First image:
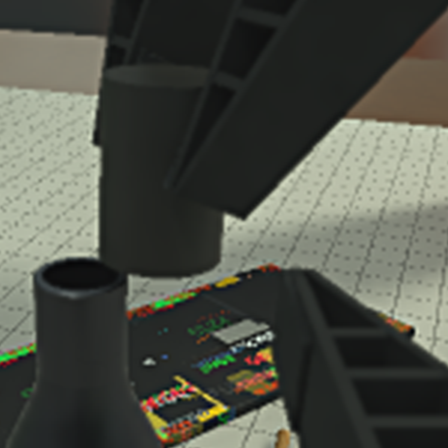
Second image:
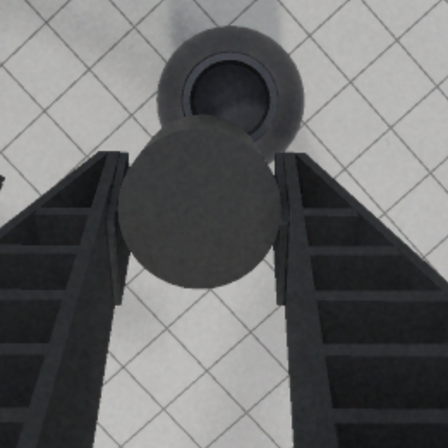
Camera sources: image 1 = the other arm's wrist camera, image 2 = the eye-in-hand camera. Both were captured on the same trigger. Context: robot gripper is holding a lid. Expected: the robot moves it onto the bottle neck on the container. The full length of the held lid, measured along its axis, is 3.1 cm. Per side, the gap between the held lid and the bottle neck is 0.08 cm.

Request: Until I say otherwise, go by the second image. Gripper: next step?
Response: Swing the lid's tail end 3° up in the image, pivoting on its bottom. Move the lid 4.7 mm right and 12.9 mm up in the image. Then push it straight on.
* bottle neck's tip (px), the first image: (80, 274)
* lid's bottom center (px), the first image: (159, 256)
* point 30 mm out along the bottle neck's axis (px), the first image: (76, 100)
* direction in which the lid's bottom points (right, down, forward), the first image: [-0.03, 0.91, 0.42]
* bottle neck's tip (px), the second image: (230, 100)
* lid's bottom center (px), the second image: (201, 178)
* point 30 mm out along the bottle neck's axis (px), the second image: (229, 99)
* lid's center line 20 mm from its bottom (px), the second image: (200, 197)
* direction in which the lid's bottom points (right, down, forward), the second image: [-0.04, -0.17, 0.98]
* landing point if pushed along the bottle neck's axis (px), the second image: (202, 177)
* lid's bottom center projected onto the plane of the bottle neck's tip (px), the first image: (158, 270)
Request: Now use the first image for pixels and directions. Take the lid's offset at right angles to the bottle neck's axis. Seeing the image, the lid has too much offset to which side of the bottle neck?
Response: The right
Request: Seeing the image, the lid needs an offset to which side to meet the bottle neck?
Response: The left
